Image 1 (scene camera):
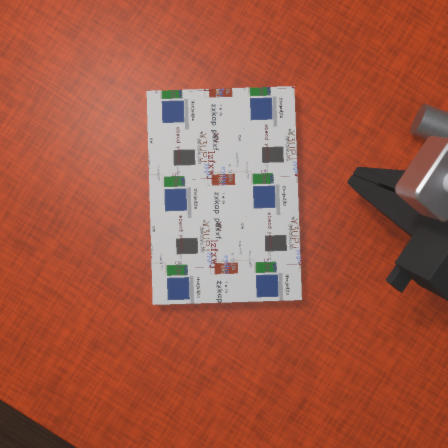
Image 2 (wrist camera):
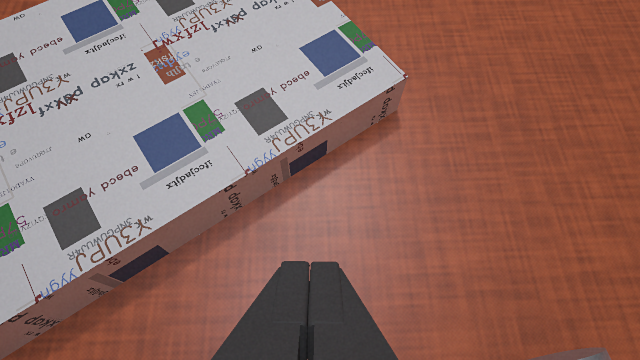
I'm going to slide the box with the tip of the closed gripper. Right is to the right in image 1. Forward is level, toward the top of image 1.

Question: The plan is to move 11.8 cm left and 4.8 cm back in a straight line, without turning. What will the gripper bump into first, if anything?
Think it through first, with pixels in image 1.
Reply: Path of the gripper's tip: (356, 178) to (221, 233)
Height above the table: 3.8 cm to 3.8 cm
Nothing is in the way.
Answer: Nothing
